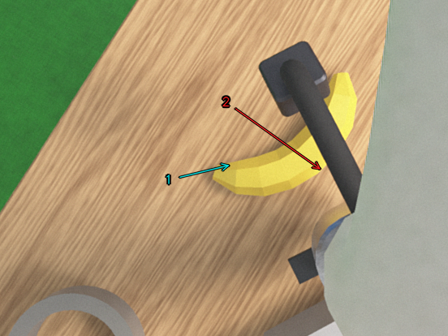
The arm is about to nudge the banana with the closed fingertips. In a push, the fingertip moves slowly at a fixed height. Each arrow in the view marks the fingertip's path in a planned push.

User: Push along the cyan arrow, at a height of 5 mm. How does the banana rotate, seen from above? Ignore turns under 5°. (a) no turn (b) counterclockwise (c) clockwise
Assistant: a
